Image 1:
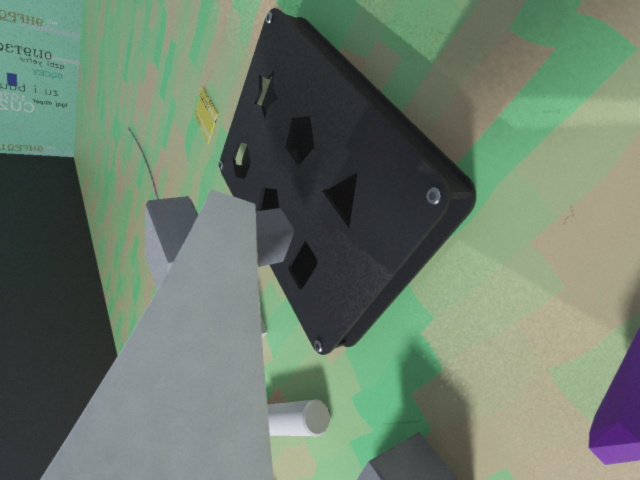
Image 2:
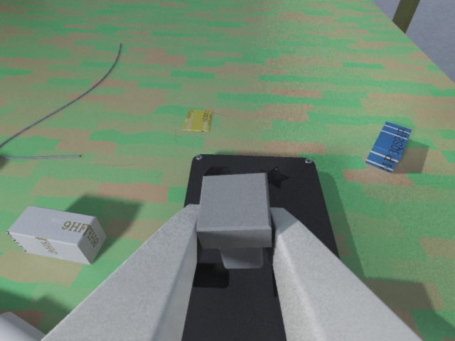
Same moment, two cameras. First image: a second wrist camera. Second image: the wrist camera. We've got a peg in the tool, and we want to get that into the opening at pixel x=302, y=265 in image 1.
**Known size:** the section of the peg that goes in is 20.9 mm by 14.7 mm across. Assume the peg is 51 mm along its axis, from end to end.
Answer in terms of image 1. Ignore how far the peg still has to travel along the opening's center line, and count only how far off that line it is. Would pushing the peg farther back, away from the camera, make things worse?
No
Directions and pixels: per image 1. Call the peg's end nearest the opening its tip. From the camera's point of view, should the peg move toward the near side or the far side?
Toward the far side.
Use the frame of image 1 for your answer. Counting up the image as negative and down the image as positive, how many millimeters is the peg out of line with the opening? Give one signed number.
-14.1 mm
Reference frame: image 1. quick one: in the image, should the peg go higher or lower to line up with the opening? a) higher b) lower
b
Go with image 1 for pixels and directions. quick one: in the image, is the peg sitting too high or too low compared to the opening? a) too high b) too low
a
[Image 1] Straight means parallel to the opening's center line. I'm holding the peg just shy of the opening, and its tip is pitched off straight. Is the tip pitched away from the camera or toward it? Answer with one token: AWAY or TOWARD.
TOWARD
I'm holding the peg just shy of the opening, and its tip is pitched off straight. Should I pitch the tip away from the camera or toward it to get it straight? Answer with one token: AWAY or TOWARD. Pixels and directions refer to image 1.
AWAY
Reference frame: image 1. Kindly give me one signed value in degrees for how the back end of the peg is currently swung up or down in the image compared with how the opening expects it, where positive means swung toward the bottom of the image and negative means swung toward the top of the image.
+5.7°
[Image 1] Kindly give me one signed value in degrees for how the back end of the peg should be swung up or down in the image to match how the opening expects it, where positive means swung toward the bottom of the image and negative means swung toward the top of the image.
-5.7°
